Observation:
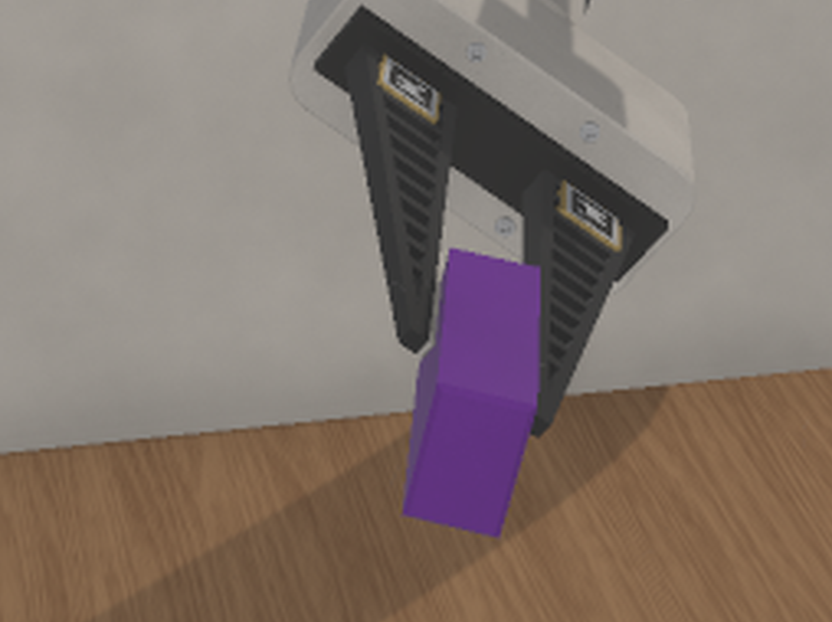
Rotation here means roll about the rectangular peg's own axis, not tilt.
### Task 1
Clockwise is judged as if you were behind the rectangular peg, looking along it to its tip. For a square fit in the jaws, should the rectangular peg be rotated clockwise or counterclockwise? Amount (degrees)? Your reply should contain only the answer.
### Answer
24° counterclockwise
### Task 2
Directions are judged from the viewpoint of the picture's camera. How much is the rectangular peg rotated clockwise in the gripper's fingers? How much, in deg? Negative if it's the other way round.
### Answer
-24
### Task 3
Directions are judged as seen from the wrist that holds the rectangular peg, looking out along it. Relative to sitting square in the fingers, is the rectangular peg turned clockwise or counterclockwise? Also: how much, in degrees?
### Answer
24° clockwise
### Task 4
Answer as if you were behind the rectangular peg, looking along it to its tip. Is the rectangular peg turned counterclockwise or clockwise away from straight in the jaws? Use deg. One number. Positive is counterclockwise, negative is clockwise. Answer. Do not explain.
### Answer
-24
